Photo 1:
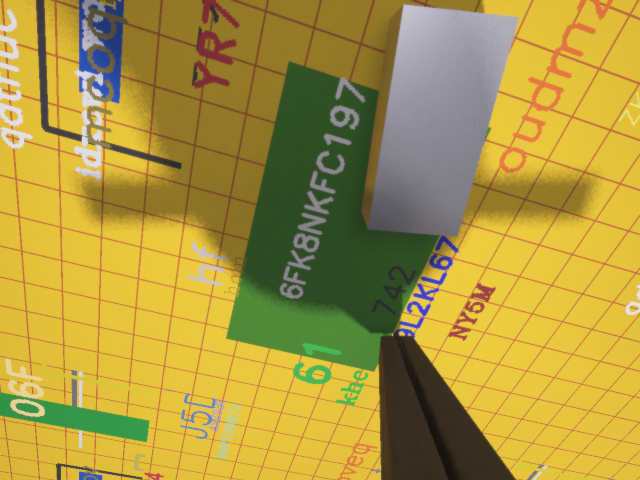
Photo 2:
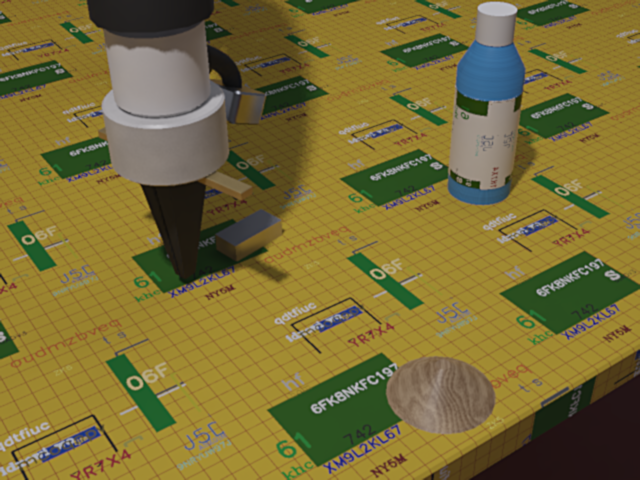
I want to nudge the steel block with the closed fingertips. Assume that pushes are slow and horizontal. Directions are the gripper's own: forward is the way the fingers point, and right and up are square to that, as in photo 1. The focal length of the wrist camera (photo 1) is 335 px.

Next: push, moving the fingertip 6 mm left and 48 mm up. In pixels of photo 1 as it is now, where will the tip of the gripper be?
(385, 201)

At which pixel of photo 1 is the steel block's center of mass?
(425, 132)

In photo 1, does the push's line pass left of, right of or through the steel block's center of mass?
Left of it

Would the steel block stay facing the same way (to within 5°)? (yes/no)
no

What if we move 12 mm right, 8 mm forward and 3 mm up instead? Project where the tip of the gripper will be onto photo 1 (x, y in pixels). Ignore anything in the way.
(426, 321)
